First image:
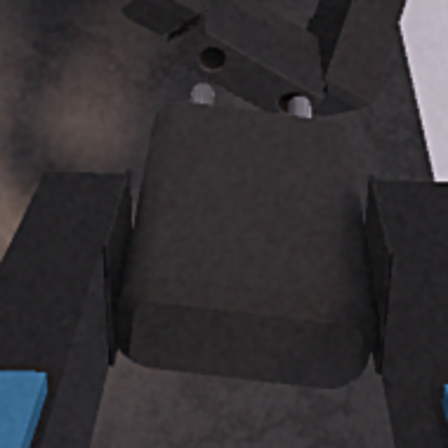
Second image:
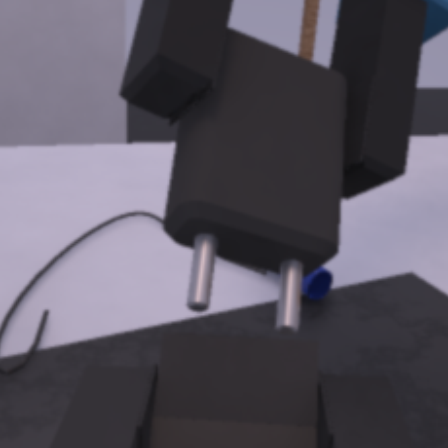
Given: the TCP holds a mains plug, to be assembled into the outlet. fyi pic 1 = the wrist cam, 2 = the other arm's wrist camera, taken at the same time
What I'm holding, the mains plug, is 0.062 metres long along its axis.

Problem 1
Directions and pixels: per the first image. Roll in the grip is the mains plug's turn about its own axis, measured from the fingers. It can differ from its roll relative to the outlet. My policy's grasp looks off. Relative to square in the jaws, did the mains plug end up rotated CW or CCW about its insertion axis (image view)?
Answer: CW

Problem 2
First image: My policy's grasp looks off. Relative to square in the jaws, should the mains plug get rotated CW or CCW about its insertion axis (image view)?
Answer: CCW

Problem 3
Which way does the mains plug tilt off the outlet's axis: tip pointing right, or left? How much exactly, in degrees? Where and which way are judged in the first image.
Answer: 0°

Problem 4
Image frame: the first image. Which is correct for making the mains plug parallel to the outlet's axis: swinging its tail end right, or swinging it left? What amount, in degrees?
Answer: 0°

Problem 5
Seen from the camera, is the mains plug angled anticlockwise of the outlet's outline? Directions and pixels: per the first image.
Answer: Yes

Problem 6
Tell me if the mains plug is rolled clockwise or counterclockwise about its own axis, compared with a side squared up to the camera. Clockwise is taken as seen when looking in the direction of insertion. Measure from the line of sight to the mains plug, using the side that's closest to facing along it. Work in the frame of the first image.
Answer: Clockwise

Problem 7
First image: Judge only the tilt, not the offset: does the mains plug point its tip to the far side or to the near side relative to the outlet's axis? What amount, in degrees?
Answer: 3° to the far side

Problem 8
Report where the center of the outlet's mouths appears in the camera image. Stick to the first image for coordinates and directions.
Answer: (252, 82)

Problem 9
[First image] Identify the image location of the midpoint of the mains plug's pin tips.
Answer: (251, 98)

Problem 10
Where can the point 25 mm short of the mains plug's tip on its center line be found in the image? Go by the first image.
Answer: (249, 176)

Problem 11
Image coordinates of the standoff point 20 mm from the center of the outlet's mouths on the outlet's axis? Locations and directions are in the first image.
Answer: (251, 143)

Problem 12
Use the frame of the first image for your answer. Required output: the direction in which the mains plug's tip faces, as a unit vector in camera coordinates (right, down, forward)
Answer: [0.03, -0.53, 0.85]

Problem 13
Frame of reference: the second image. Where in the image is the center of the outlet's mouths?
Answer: (241, 345)

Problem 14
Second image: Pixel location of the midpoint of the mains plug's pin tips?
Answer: (243, 320)

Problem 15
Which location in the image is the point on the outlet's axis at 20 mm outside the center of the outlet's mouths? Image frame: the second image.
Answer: (248, 253)

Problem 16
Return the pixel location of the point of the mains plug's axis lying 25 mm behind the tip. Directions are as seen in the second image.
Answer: (254, 209)

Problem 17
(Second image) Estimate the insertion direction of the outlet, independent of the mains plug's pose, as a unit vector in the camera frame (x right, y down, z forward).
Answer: [-0.07, 0.90, -0.42]

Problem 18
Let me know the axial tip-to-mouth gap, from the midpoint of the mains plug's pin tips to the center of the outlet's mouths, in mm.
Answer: 5.2

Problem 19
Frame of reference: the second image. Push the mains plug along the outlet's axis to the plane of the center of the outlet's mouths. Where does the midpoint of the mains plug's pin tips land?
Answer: (241, 345)

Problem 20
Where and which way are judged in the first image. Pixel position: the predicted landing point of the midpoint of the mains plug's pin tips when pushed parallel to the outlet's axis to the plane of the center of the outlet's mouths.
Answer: (251, 83)
